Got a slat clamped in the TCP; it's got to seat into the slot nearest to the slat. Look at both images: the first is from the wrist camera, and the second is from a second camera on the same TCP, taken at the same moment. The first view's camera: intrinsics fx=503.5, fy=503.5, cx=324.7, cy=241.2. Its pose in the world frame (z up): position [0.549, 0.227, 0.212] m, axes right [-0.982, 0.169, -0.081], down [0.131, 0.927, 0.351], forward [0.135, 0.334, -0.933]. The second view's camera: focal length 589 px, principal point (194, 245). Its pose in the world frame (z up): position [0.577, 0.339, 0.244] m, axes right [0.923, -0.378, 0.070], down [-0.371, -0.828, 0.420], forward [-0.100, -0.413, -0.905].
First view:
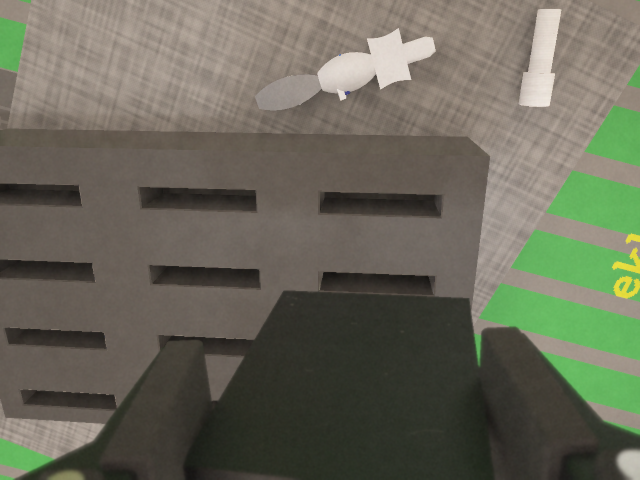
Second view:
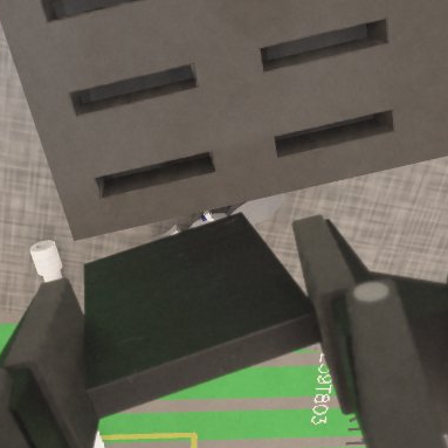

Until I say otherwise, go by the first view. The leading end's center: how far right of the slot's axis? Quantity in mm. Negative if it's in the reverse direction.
-3
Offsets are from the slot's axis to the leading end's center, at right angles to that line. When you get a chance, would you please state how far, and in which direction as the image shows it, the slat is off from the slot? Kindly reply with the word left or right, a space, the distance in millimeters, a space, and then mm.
left 3 mm
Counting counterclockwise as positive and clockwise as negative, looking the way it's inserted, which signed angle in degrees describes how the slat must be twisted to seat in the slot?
-3°
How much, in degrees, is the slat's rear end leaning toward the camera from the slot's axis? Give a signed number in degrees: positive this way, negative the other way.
-1
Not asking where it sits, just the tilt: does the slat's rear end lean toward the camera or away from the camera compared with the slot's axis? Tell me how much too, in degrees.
1° away
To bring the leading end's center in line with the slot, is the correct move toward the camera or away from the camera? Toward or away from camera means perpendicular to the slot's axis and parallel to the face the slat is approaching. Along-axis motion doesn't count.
toward
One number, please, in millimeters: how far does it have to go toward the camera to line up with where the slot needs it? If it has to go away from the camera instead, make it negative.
+3 mm
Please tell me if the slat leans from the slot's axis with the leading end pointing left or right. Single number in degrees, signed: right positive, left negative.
7
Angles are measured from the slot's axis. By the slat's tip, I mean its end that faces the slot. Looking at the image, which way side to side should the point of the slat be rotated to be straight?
Left
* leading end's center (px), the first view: (373, 306)
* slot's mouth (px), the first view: (380, 204)
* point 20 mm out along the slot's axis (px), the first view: (381, 222)
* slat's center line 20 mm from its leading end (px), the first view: (362, 357)
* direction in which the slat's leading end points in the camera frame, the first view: [0.19, -0.37, 0.91]
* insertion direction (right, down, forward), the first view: [0.08, -0.35, 0.93]
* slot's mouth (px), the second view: (155, 175)
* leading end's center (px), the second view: (166, 248)
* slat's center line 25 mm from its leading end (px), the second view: (182, 293)
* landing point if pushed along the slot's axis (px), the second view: (161, 165)
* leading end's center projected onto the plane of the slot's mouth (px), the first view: (371, 212)
